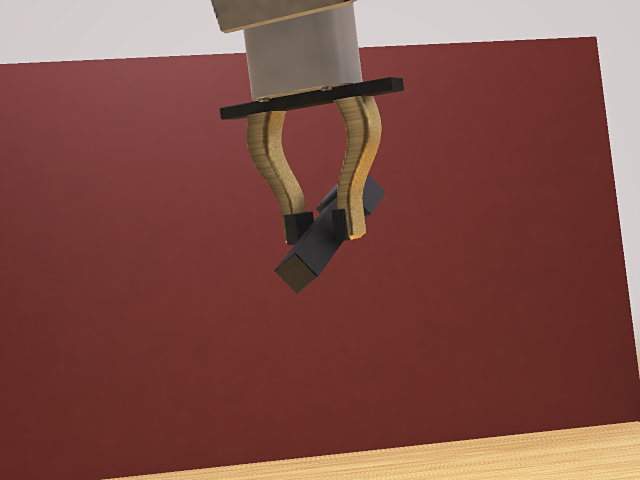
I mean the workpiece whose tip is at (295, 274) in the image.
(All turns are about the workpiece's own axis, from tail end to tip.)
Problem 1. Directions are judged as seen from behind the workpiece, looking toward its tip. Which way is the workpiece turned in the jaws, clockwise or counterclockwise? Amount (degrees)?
30 degrees clockwise
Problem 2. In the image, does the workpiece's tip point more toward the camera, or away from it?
toward
